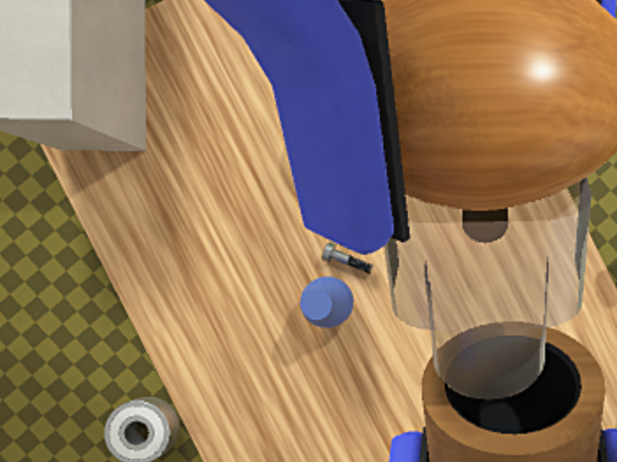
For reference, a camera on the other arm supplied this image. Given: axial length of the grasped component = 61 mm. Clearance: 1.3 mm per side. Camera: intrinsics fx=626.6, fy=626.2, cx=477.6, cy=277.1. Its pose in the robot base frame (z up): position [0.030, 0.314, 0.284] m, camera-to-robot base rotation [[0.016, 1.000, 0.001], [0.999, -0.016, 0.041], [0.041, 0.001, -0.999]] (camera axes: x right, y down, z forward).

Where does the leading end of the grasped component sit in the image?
x=489, y=360

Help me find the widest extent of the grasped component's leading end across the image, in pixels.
105

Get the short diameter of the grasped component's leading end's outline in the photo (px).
73

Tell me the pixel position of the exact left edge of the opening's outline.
x=449, y=380

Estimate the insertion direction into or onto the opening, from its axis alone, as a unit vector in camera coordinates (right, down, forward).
[0.03, 0.81, 0.59]

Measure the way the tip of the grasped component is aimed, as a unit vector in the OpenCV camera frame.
[0.03, 0.81, 0.59]

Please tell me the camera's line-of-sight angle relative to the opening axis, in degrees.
45

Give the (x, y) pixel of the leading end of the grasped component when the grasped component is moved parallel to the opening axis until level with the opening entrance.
x=489, y=370

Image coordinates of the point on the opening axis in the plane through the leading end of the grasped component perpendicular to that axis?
x=512, y=370

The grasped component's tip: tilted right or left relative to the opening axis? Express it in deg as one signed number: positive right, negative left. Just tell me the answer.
0

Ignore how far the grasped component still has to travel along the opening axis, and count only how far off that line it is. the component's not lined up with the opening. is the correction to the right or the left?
to the right

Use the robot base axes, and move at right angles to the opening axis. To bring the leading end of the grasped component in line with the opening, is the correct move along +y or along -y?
+y

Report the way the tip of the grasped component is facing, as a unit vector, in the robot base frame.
[0.81, 0.04, -0.59]

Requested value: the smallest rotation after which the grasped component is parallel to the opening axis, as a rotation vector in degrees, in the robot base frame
[0, 0, 0]

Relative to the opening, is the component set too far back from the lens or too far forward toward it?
Too far back from the lens, 3 mm.

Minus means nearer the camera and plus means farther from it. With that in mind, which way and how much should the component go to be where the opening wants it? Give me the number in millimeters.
-3 mm

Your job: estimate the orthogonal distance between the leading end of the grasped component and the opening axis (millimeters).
5
